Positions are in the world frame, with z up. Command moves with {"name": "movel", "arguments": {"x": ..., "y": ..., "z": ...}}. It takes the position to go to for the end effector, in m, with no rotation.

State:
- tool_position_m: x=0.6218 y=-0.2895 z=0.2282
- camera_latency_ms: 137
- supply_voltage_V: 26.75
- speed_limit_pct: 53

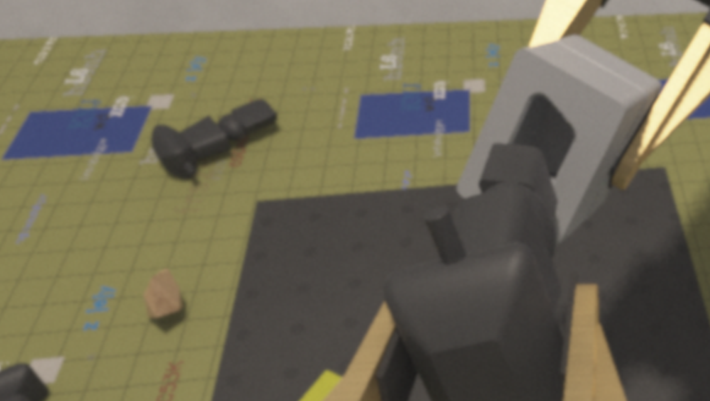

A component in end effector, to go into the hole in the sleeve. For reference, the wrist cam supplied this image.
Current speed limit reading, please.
53%
